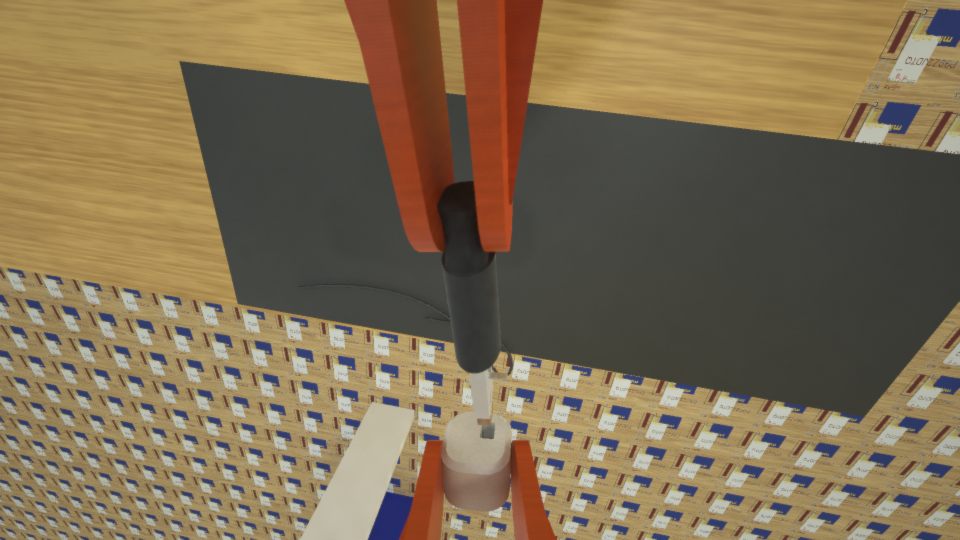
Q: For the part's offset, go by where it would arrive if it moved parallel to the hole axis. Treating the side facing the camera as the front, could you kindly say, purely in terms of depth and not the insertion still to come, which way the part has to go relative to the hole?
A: Toward the back

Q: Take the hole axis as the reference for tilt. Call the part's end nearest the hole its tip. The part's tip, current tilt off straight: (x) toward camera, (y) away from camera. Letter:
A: y

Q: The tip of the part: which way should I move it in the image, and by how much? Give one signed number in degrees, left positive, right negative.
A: 3°

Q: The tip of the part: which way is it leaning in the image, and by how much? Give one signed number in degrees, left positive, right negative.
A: -3°

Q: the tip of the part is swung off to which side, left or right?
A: right
